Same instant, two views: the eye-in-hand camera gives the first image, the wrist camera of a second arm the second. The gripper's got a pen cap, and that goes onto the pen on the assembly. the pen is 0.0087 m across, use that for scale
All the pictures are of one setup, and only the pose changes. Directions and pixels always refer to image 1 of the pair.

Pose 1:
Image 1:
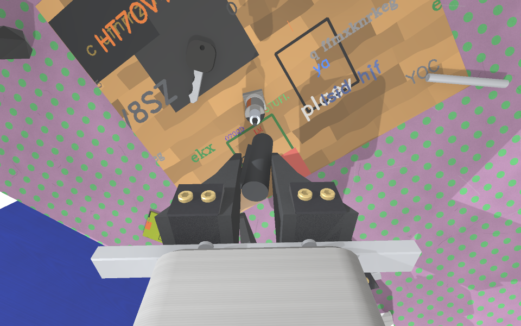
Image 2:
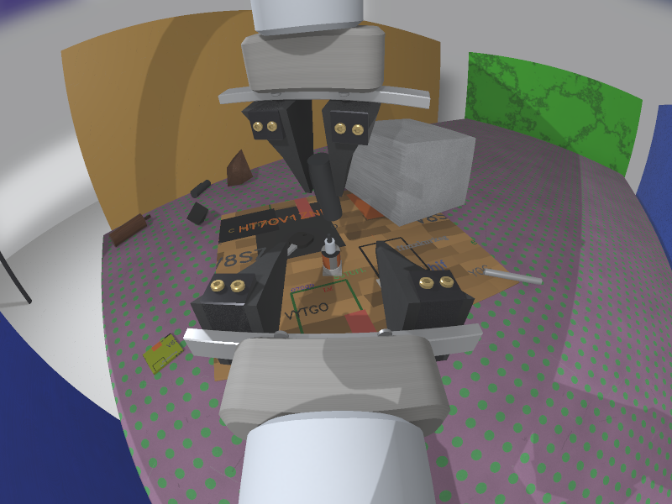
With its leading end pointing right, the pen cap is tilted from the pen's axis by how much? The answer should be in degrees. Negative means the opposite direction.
6

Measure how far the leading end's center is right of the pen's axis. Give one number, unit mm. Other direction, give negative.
4.9

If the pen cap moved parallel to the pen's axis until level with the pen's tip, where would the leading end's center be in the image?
(261, 126)

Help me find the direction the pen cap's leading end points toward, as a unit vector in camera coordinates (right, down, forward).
[0.09, -0.59, 0.80]

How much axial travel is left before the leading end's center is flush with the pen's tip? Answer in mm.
24.0 mm

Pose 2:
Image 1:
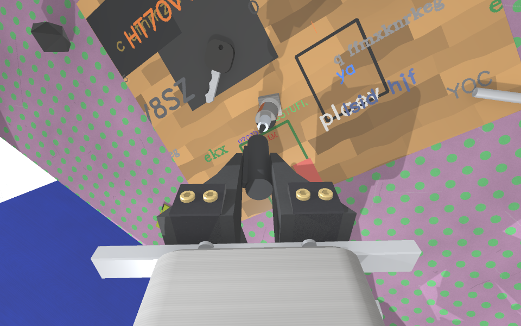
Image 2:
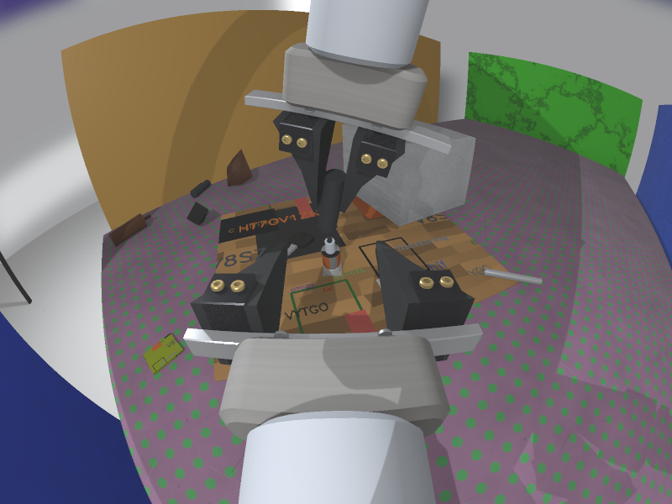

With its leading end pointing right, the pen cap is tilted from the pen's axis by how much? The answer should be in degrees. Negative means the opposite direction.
-10

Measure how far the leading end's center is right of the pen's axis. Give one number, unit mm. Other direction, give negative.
0.8

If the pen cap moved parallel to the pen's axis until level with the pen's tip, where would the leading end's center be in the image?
(260, 135)

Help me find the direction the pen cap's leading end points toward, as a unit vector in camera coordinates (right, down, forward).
[-0.02, -0.55, 0.84]

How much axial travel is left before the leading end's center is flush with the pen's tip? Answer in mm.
12.0 mm

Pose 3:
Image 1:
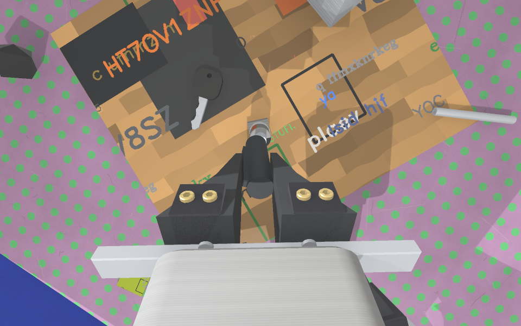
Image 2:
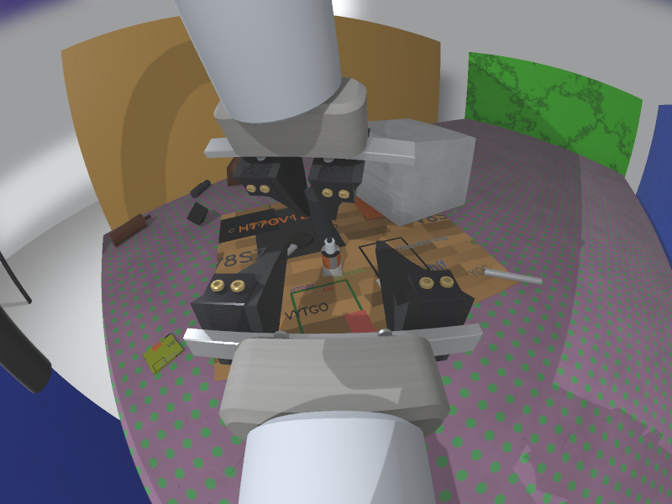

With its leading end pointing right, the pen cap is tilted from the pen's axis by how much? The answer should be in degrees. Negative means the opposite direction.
-2

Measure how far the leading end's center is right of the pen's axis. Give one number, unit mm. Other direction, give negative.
-3.6

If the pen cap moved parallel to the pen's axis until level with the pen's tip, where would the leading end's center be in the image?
(255, 143)

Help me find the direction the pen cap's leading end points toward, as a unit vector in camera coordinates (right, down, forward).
[-0.06, -0.52, 0.85]

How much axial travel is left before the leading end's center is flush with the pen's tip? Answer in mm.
3.7 mm

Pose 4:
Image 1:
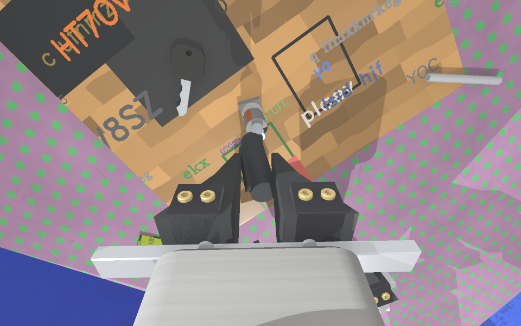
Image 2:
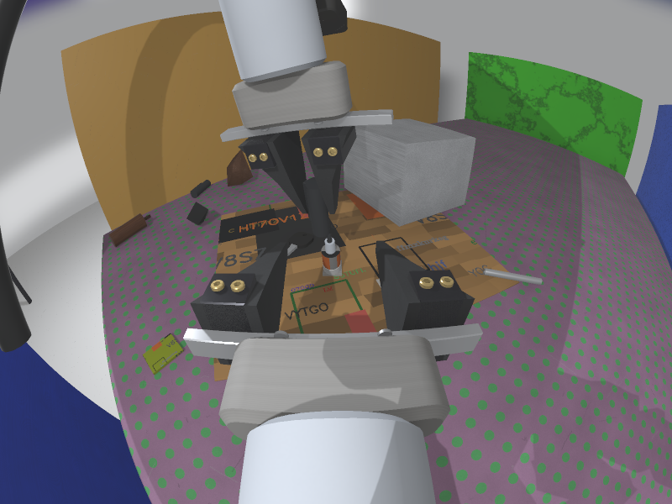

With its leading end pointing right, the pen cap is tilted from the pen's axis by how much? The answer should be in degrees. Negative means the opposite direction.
0

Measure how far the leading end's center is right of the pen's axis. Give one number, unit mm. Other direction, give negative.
-6.0

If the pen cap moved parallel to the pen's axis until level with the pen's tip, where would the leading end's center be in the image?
(251, 141)

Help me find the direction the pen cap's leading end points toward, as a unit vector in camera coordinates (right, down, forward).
[-0.16, -0.61, 0.78]

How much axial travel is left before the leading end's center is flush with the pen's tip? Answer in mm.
0.2 mm
